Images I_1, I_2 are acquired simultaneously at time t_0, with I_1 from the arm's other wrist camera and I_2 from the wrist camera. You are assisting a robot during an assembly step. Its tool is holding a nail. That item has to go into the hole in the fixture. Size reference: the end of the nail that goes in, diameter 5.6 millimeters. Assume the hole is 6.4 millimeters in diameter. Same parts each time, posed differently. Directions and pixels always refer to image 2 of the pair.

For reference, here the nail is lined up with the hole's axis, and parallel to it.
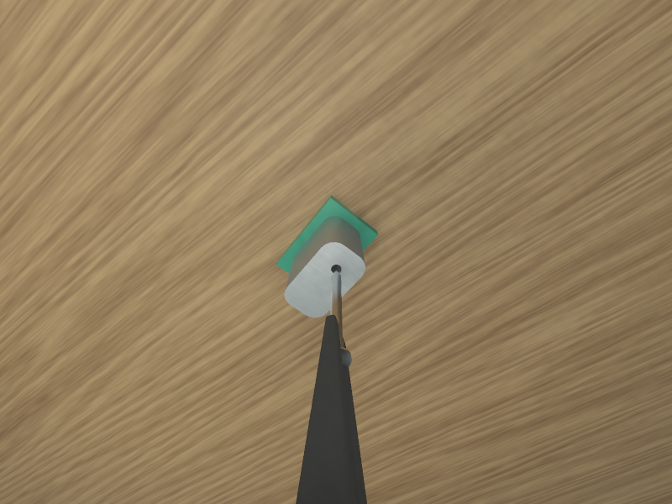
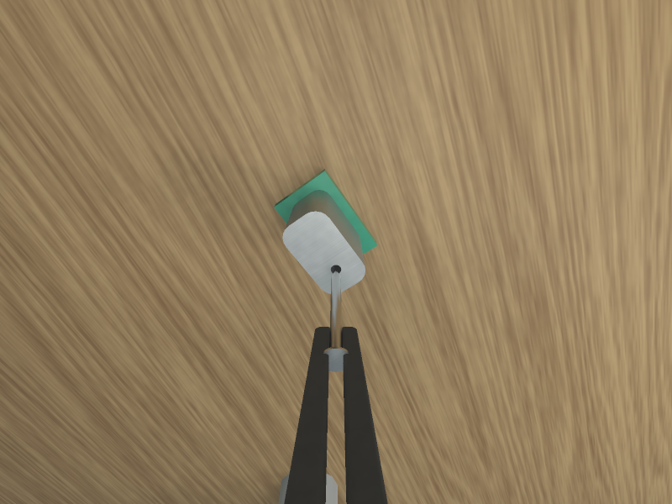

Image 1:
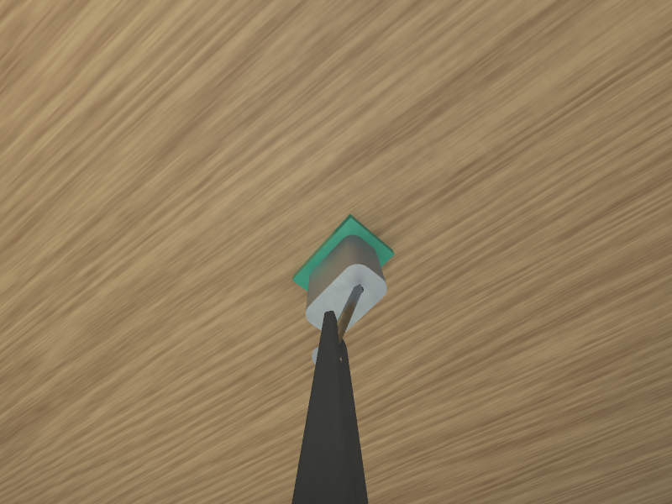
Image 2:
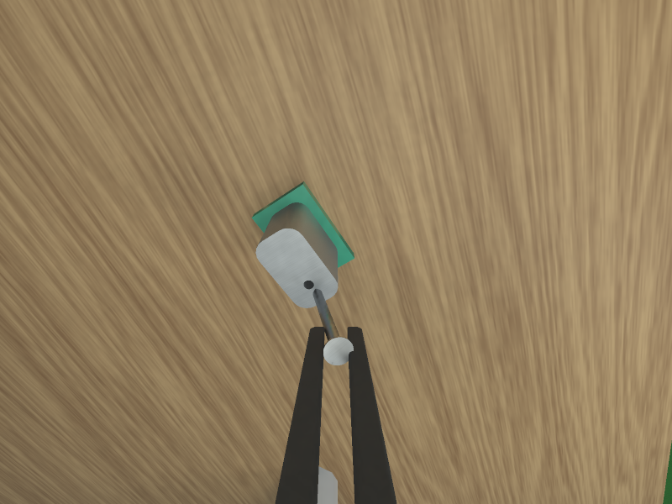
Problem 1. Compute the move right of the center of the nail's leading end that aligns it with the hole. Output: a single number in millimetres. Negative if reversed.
-4.6
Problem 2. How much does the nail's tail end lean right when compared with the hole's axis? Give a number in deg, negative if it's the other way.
+8.4
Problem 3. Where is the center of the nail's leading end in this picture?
(315, 289)
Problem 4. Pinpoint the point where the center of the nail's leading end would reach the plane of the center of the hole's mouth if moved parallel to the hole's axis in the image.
(316, 287)

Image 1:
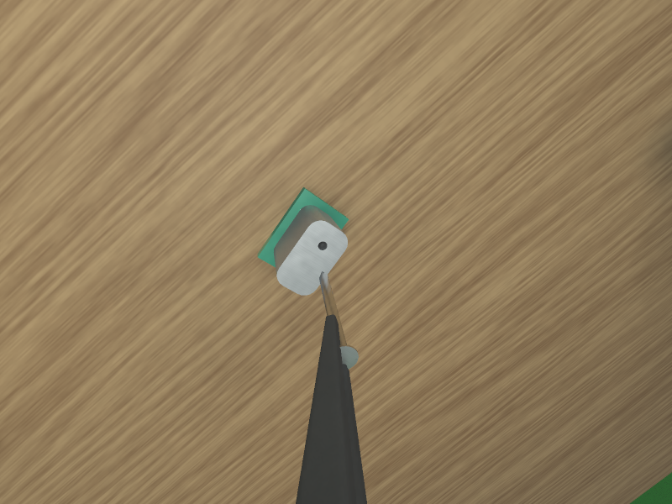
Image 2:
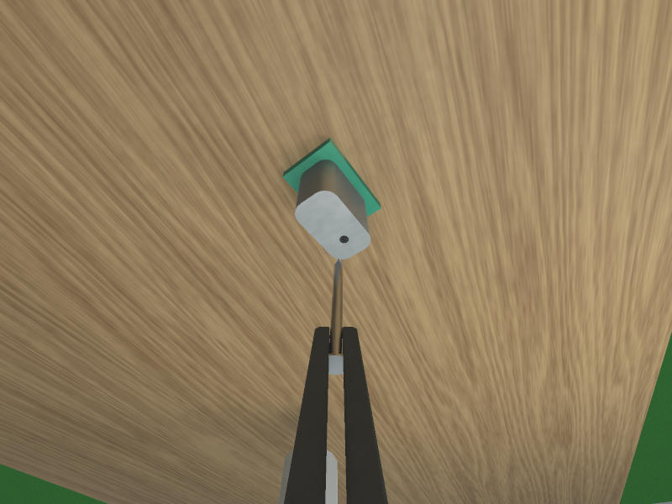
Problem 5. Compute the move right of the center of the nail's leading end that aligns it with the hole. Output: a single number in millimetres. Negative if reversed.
+3.8
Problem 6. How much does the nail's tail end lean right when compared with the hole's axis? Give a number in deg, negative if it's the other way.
-2.0
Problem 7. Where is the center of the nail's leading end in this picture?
(338, 258)
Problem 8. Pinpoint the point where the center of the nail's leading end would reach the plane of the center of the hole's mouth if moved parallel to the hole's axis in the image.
(338, 230)

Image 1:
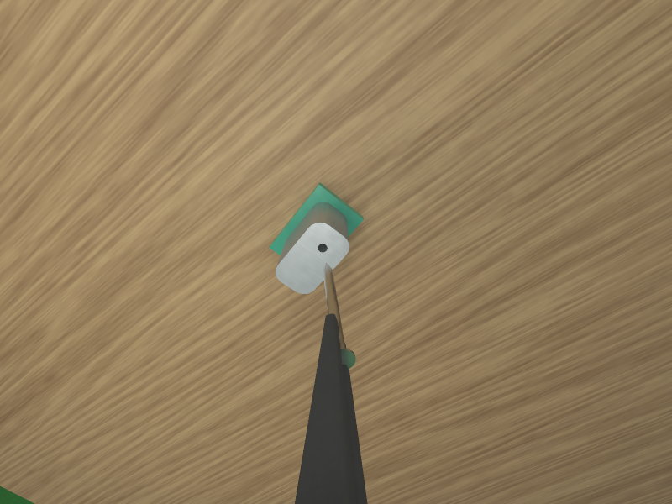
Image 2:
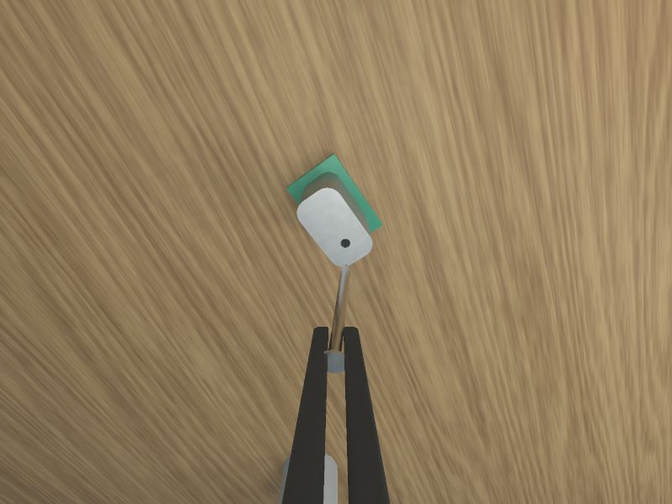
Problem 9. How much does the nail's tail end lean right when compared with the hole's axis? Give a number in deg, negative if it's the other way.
-5.9
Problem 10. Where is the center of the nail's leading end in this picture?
(346, 264)
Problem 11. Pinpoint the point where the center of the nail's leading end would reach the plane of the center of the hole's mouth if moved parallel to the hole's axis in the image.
(345, 247)

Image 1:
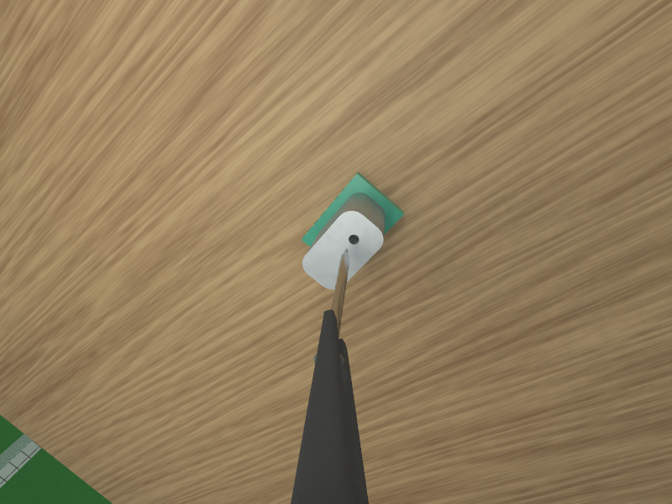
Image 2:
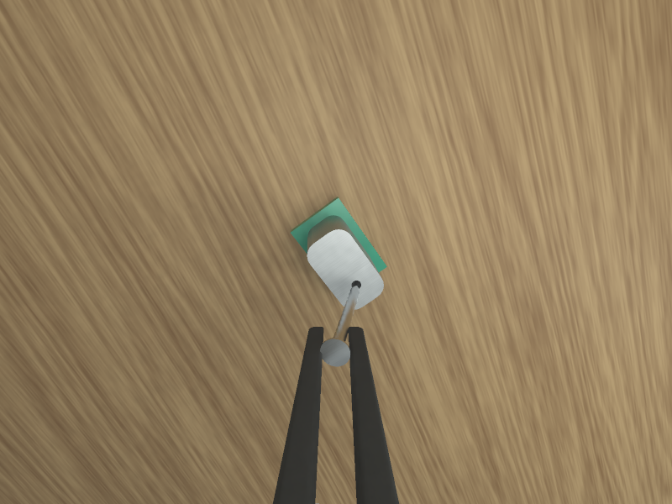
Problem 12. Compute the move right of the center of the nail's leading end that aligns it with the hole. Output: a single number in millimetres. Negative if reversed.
+0.1
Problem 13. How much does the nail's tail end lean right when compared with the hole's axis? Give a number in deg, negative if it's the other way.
-12.7
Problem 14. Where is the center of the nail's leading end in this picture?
(356, 286)
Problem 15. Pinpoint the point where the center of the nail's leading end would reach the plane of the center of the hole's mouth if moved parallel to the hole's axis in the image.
(354, 279)
